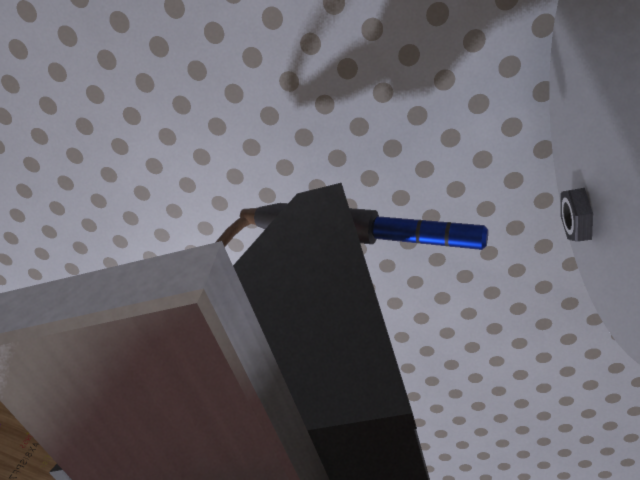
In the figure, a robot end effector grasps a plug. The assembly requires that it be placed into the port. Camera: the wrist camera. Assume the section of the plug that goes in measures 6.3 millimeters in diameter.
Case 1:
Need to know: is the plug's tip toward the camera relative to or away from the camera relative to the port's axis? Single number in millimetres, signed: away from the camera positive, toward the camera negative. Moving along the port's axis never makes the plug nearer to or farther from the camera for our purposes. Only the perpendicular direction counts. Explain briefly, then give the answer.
Leading end at (487, 237), port at (567, 216)
Gap along the axis ≈ 20.2 mm
Pushed straight in, it lands at (573, 225)
Its miss has a component of 4.6 px toward the camera
Scale that way ≈ 1.13 px/mm
Offset = 4.6 / 1.13 = 4.1 mm
Final answer: -4.1
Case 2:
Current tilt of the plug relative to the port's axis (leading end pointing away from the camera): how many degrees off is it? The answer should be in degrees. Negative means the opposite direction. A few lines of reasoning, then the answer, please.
If it were straight, the plug would be seen about 84° from end-on
It's seen about 95° from end-on
Its rear end leans 95 - 84 = 11° away from the camera, so its leading end points toward the camera
Final answer: -11
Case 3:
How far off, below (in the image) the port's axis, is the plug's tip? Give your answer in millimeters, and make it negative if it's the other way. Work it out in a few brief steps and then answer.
Leading end at (487, 237), port at (567, 216)
Gap along the axis ≈ 20.2 mm
Pushed straight in, it lands at (573, 225)
Its miss has a component of 10.5 px down in the image
Scale that way ≈ 4.05 px/mm
Offset = 10.5 / 4.05 = 2.6 mm
Final answer: 2.6
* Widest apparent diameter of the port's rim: 28 px
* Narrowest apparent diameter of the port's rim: 8 px
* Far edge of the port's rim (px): (563, 216)
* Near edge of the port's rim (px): (571, 215)
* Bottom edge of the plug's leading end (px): (486, 246)
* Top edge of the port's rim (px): (565, 202)
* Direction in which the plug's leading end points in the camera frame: [0.91, 0.10, -0.41]
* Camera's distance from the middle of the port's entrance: 13.7 cm
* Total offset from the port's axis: 4.8 mm
